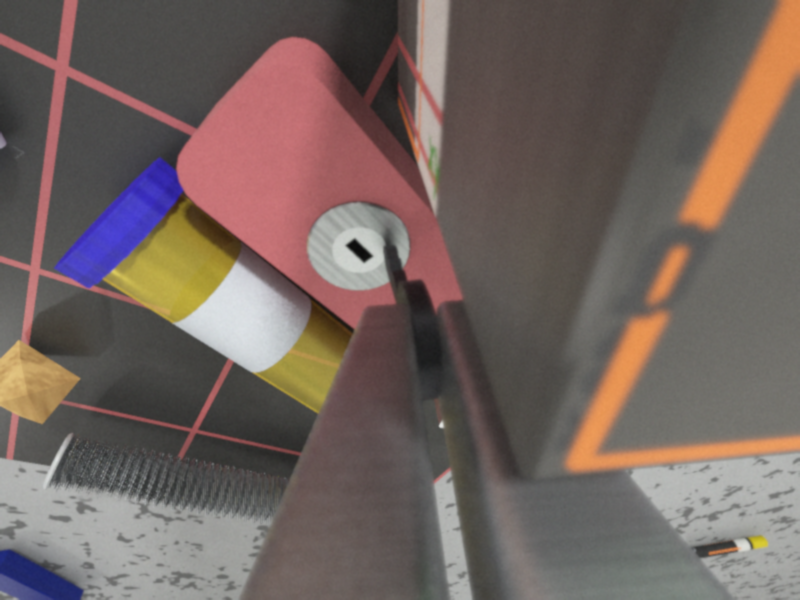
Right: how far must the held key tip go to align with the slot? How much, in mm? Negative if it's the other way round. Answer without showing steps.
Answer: -7
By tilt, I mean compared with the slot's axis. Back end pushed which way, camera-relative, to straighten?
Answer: Away from the camera.
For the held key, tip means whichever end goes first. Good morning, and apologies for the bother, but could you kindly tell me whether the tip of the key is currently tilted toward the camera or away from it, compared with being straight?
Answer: Away
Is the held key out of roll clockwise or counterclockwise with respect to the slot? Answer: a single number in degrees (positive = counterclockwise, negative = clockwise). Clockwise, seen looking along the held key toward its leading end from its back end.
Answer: -37
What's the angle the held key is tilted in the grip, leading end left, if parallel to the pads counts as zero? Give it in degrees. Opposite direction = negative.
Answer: 6
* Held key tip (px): (388, 249)
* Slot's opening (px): (359, 250)
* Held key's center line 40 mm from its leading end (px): (429, 375)
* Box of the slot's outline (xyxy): [344, 237, 374, 263]
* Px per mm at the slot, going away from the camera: 3.7
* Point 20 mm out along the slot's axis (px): (362, 308)
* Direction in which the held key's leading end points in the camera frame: [-0.18, -0.57, 0.80]
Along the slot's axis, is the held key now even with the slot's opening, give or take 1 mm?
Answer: Yes
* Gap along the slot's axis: 0 mm
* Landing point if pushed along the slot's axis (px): (388, 248)
